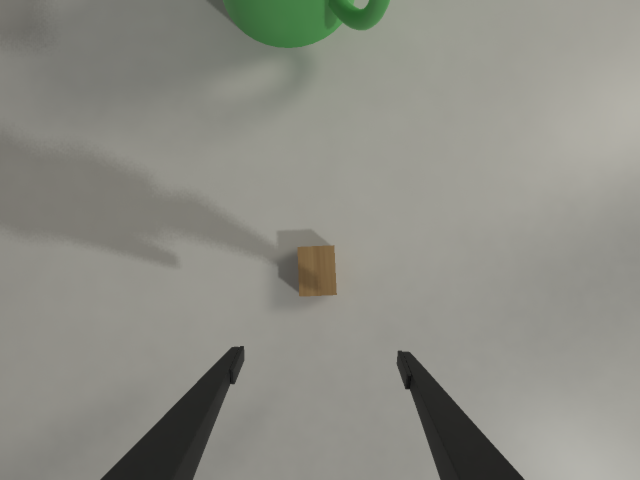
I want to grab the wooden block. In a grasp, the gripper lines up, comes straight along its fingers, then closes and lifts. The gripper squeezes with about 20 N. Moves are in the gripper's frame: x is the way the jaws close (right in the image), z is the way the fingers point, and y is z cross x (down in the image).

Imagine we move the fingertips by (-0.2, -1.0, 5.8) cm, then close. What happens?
It's held firmly, and lifts cleanly.

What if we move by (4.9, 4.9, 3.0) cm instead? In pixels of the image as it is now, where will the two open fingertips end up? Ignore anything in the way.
(349, 399) and (466, 403)

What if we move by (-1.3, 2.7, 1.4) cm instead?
(227, 383) and (358, 387)

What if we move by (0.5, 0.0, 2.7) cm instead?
(268, 321) and (395, 324)

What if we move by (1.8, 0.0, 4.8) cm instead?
(296, 302) and (409, 305)

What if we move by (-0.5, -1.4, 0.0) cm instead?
(229, 321) and (386, 325)

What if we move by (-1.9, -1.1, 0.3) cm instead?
(200, 324) and (350, 328)

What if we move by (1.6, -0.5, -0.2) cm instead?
(281, 345) and (438, 349)
